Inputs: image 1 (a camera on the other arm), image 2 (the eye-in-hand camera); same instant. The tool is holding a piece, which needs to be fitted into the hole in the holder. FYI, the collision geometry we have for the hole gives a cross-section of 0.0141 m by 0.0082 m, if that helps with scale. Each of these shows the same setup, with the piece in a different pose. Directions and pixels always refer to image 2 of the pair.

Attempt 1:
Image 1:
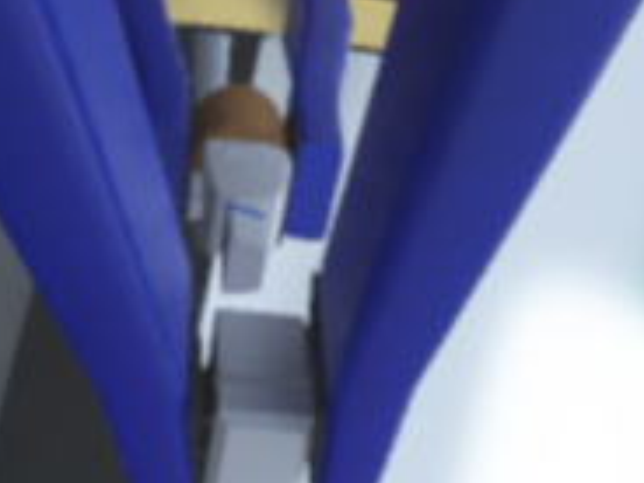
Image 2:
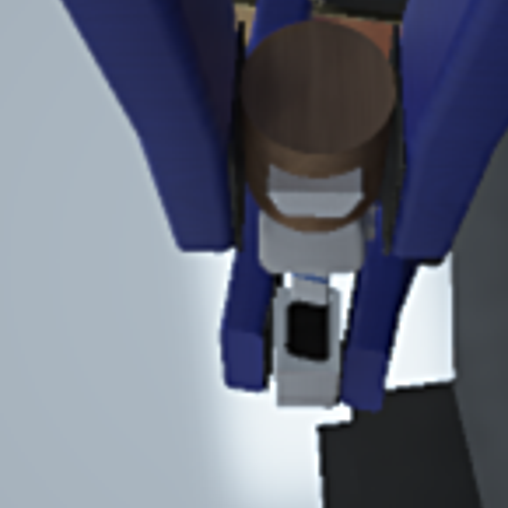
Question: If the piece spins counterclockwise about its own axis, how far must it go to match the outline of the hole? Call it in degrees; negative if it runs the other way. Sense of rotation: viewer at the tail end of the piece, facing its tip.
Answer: 0

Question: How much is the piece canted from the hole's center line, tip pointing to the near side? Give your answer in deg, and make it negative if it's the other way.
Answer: 0

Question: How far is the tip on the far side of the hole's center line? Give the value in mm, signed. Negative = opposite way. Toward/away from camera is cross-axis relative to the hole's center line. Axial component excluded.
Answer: 0.0

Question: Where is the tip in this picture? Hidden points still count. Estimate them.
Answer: [310, 274]

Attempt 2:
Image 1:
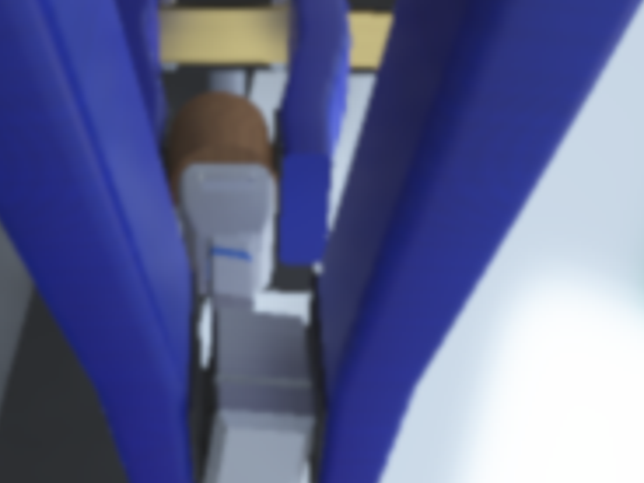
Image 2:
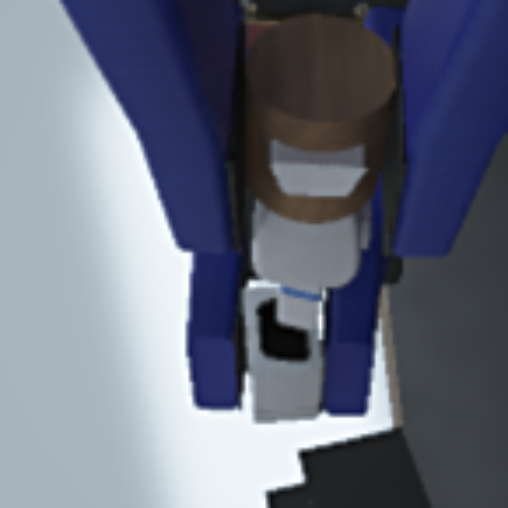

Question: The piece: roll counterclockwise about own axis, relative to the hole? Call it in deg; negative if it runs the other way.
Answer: -7

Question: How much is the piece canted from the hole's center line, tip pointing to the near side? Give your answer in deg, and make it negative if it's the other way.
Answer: 5

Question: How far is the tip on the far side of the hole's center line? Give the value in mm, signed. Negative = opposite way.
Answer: 1.1

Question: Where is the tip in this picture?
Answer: [298, 301]

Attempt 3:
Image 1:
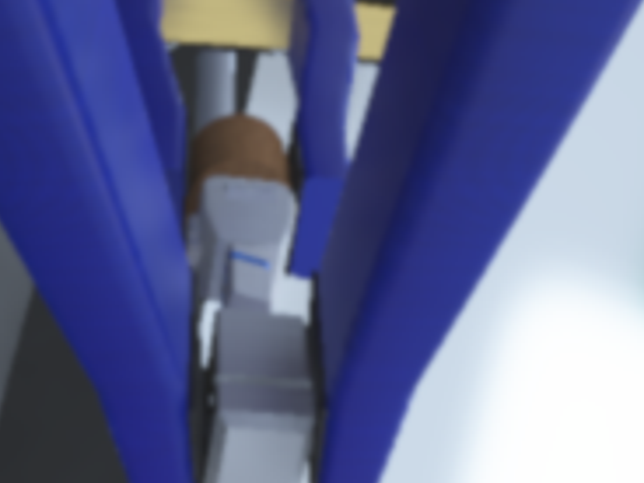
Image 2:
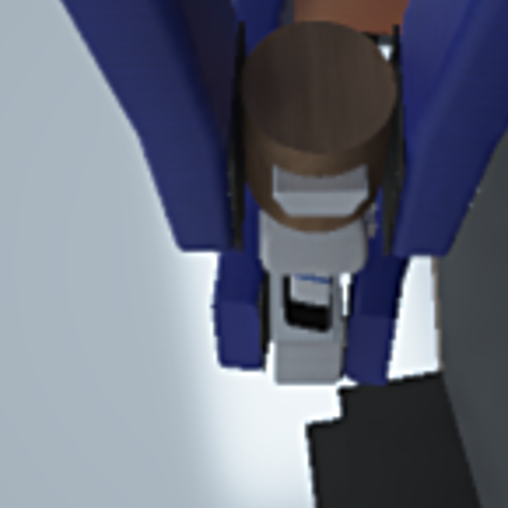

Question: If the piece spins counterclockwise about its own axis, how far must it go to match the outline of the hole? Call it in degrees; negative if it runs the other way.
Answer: 0

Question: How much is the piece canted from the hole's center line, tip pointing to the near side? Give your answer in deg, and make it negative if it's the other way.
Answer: 0

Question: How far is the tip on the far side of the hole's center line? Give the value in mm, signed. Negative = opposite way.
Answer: 0.1

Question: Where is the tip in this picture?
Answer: [309, 275]

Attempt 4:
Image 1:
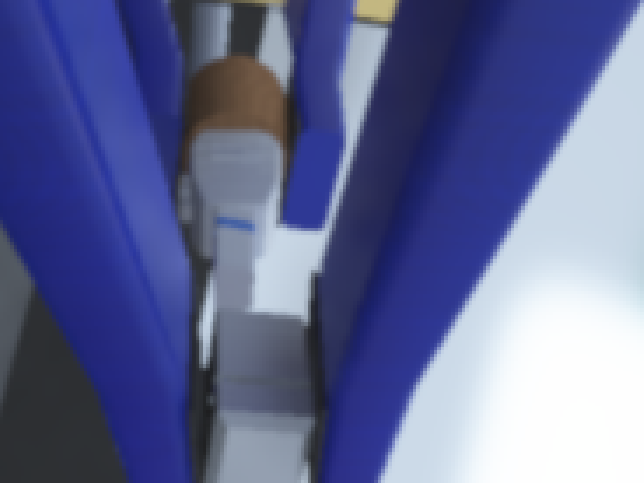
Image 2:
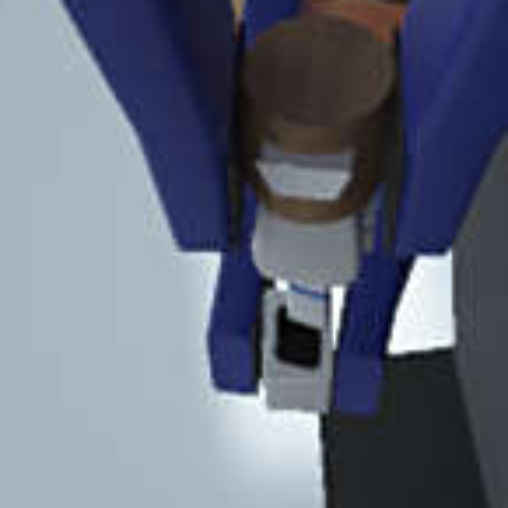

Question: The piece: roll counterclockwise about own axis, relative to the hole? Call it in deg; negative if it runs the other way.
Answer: -6

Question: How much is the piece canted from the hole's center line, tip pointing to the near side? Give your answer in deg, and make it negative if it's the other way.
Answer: 11

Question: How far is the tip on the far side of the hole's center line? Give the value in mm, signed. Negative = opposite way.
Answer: 0.1

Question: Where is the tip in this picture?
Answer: [310, 298]
